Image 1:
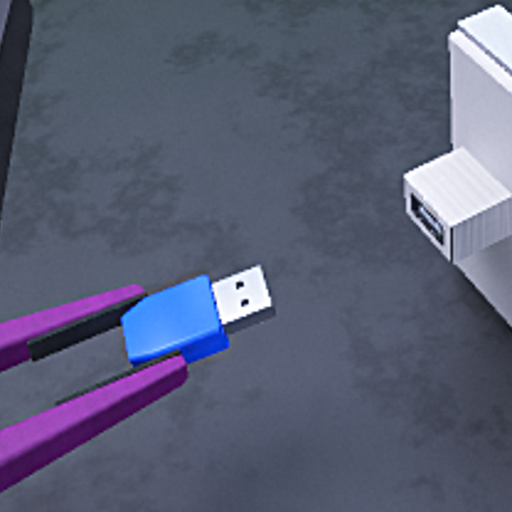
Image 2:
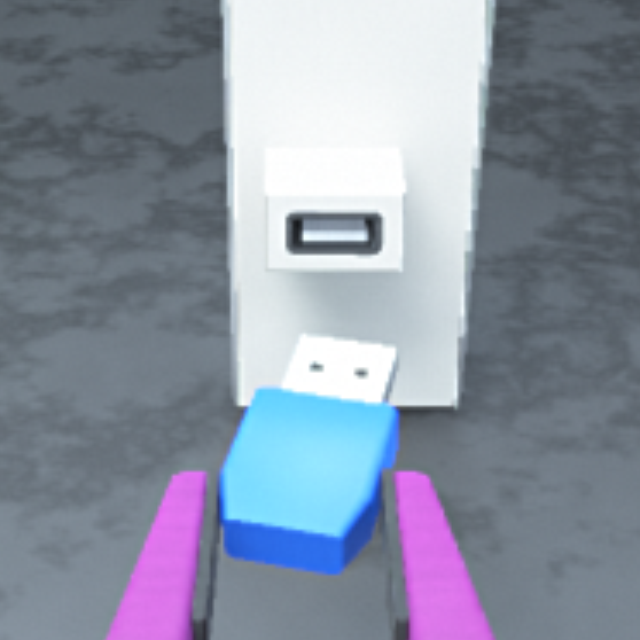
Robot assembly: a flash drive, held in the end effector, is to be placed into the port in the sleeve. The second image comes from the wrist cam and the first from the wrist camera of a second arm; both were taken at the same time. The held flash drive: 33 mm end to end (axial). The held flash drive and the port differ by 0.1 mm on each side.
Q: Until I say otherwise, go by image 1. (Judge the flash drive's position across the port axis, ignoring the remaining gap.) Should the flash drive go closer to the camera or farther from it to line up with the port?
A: Farther
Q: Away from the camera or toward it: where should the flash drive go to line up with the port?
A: Away from it
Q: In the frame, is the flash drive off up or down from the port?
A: up
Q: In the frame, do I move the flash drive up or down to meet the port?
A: down
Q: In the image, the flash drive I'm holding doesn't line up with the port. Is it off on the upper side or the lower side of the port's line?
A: upper
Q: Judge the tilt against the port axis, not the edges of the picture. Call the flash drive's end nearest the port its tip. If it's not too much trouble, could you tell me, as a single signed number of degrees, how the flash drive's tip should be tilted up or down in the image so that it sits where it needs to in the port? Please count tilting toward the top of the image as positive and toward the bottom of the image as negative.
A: +5°
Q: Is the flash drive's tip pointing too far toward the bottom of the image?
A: Yes
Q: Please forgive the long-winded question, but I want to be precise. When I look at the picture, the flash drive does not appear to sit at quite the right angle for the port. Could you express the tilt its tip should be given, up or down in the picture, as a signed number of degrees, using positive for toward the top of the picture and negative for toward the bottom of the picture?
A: +5°
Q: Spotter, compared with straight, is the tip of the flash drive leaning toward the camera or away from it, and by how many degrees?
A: Toward the camera, 16°
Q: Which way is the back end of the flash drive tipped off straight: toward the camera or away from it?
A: The back end is tipped away from the camera.
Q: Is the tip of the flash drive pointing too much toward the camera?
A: Yes
